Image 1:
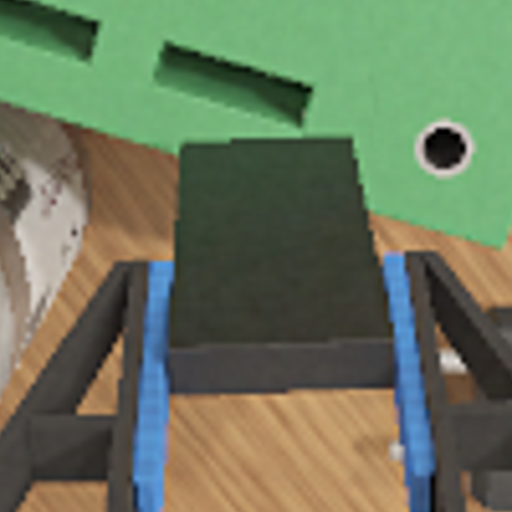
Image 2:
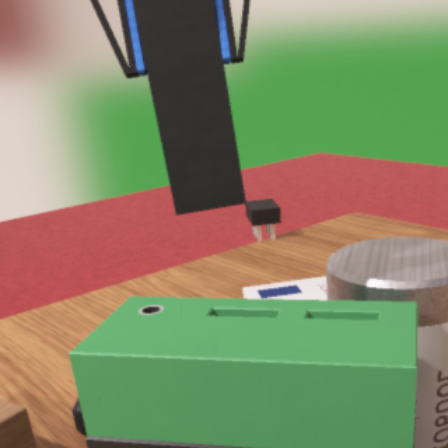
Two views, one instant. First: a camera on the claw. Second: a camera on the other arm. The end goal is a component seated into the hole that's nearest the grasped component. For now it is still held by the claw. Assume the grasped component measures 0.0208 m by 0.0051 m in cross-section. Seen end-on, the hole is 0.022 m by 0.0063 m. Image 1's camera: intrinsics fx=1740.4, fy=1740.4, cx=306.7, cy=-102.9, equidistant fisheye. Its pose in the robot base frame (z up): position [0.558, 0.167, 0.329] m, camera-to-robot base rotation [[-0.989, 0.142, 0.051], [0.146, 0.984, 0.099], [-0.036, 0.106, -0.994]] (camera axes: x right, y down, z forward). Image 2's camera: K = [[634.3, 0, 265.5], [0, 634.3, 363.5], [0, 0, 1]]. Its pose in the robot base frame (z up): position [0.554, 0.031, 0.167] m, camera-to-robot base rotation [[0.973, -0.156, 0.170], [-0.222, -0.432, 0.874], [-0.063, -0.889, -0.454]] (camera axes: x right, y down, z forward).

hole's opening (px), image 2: (243, 312)
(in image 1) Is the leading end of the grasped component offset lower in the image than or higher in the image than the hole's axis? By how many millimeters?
lower, 2 mm
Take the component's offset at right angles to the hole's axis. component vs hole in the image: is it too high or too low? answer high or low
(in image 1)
low
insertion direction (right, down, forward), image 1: [0.04, -0.11, 0.99]
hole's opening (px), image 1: (231, 85)
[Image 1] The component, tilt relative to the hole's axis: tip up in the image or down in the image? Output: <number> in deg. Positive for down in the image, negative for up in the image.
-5
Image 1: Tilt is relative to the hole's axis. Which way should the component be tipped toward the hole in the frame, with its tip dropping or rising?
dropping
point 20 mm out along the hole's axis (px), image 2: (238, 251)
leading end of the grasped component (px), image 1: (266, 157)
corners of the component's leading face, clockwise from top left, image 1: (180, 140), (351, 134), (352, 173), (182, 179)
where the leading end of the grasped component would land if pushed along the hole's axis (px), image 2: (221, 312)
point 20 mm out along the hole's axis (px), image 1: (219, 118)
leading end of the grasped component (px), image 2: (211, 208)
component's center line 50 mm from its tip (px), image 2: (176, 19)
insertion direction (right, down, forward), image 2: [0.06, 0.89, 0.45]
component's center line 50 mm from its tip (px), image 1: (279, 333)
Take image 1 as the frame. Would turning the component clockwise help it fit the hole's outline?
Yes.
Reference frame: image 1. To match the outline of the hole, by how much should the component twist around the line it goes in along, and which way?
Clockwise, 18°.
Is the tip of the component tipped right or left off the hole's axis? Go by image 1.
left
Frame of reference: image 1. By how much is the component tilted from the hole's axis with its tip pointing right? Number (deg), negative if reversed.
-5
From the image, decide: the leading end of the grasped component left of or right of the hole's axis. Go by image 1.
right
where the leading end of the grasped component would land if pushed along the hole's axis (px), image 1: (280, 97)
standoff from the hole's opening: 33 mm
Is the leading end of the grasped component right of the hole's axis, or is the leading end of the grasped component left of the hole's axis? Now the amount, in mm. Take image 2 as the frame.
left, 7 mm
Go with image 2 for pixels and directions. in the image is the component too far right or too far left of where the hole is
too far left
